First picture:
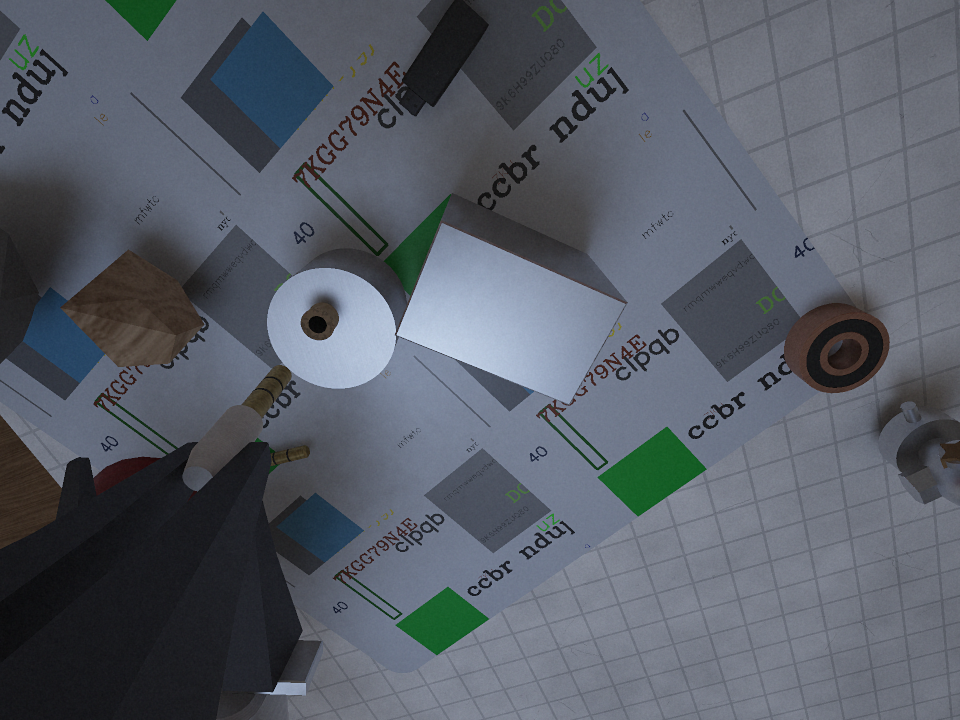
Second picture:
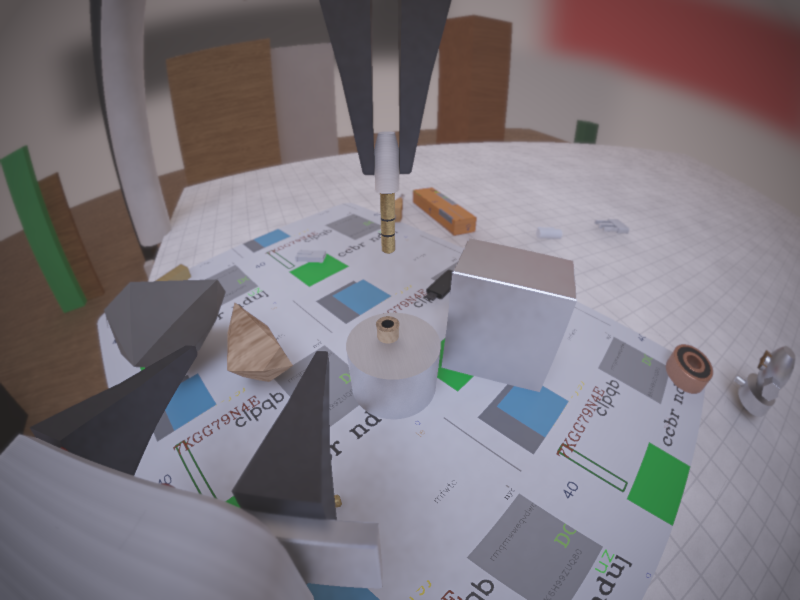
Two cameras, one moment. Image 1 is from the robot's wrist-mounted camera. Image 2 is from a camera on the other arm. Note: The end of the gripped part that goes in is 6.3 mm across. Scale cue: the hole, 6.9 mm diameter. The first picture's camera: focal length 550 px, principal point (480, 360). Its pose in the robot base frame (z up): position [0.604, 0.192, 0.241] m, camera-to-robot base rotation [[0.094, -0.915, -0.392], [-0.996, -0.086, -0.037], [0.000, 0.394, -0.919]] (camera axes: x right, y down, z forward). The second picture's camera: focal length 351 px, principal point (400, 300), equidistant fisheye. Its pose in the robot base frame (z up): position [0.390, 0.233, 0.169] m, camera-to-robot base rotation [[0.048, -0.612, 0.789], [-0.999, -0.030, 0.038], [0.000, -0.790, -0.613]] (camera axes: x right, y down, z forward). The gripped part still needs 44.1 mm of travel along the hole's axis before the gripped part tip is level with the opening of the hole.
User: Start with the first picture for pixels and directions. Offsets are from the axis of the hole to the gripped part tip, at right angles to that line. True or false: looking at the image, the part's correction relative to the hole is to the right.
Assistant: False

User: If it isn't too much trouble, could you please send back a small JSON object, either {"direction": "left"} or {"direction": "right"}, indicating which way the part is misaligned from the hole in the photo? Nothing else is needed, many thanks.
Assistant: {"direction": "right"}
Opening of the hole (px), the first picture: (317, 324)
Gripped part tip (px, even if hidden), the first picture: (282, 373)
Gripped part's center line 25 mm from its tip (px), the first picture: (250, 412)
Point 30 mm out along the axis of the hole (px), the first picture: (292, 355)
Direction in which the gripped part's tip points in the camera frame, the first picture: [0.00, -0.39, 0.92]
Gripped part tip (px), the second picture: (388, 251)
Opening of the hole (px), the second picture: (387, 323)
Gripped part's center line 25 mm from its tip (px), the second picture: (387, 200)
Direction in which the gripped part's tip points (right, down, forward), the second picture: [0.00, 0.79, 0.61]
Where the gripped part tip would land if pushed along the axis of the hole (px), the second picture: (389, 323)
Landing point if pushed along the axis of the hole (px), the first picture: (320, 324)

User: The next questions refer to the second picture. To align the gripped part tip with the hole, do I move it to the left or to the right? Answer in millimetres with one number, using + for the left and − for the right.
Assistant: 1
